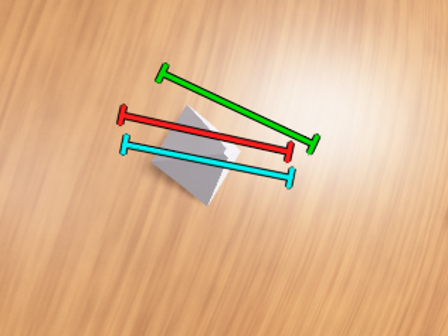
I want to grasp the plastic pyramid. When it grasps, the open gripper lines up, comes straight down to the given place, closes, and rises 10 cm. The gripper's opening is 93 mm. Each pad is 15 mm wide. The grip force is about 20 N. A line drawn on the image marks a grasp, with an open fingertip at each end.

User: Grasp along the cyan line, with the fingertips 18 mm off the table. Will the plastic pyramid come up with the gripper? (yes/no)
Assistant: no
